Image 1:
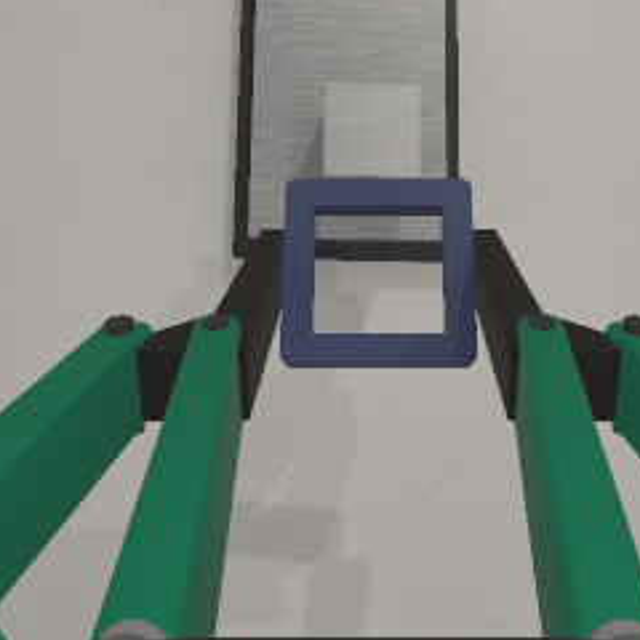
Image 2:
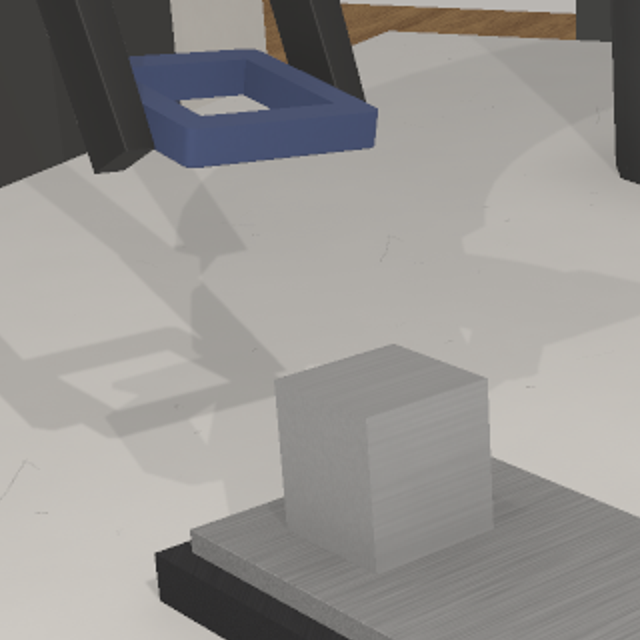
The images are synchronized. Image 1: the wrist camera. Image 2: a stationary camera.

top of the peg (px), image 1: [372, 129]
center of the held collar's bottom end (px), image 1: [378, 276]
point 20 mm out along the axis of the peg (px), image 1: [378, 106]
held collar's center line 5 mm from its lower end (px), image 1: [378, 270]
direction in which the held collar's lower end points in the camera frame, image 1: [0.00, 0.31, 0.95]
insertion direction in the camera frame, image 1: [-0.09, 0.16, 0.98]
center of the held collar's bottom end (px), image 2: [222, 123]
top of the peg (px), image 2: [380, 378]
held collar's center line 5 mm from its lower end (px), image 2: [224, 96]
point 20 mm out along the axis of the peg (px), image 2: [373, 266]
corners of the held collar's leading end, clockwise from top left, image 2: [64, 98], [252, 83], [379, 148], [187, 170]
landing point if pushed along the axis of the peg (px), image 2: [240, 320]
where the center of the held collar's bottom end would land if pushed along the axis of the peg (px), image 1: [366, 292]

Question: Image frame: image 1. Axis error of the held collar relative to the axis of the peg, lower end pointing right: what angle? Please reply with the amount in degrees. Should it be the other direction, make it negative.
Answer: 5

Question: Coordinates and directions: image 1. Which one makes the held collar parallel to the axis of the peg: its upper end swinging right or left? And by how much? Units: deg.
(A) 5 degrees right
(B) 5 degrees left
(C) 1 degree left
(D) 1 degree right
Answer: A

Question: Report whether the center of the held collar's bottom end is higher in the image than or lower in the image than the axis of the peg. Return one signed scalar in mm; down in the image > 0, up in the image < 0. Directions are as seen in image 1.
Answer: 44

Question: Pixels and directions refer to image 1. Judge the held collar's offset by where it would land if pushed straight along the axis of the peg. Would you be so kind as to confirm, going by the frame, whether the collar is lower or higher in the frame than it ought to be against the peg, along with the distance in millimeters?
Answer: Lower, 44 mm

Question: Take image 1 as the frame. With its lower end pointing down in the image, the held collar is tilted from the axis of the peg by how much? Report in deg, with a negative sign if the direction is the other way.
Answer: 9

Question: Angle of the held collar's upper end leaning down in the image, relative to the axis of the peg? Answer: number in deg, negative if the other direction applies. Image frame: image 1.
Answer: -9

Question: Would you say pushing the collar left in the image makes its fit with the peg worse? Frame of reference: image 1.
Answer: Yes
